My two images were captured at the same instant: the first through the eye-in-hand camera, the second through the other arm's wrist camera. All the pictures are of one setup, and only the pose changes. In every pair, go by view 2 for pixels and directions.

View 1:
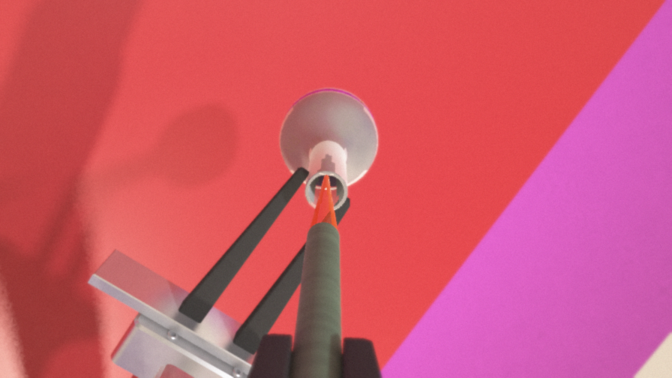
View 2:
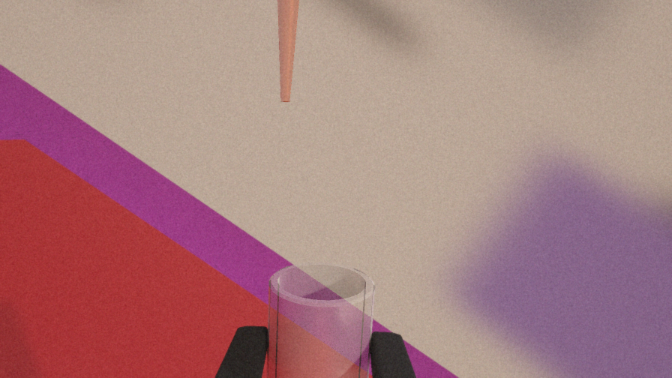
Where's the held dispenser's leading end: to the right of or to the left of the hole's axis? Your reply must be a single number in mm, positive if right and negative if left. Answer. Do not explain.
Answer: -7
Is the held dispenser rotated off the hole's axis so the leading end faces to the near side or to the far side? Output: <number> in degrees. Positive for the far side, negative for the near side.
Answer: 0

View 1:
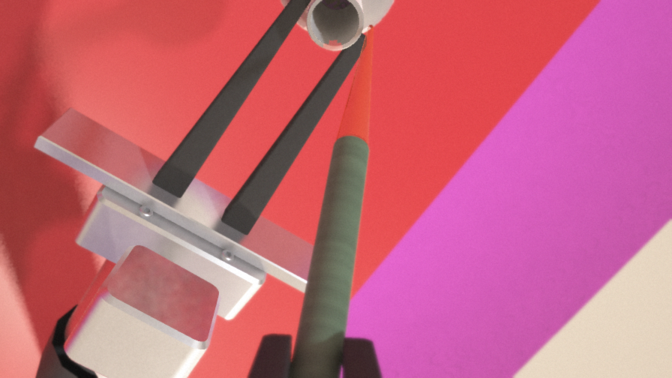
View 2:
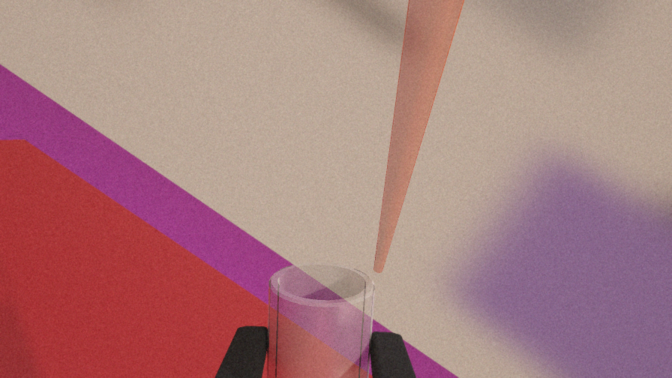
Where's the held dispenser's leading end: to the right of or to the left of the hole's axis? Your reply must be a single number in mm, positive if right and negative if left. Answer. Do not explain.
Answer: 9
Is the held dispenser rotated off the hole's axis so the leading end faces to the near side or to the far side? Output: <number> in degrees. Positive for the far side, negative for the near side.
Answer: 18

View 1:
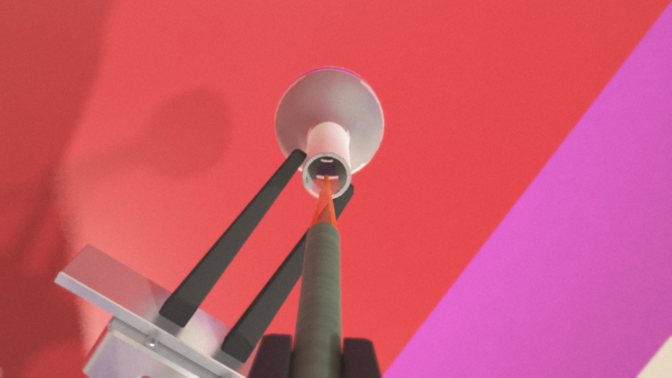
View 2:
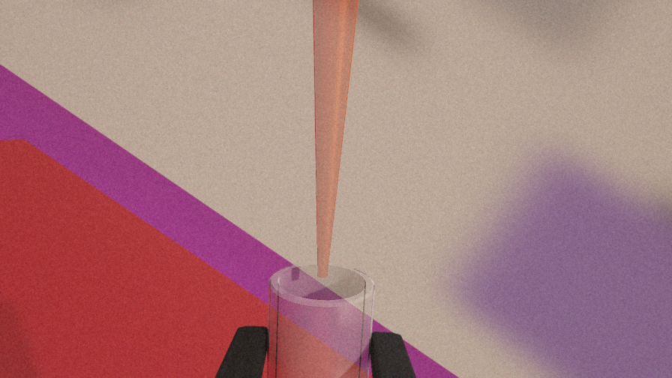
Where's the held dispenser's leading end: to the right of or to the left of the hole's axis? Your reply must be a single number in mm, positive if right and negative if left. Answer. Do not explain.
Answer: 0
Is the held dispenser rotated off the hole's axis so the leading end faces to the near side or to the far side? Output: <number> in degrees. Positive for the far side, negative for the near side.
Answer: 0
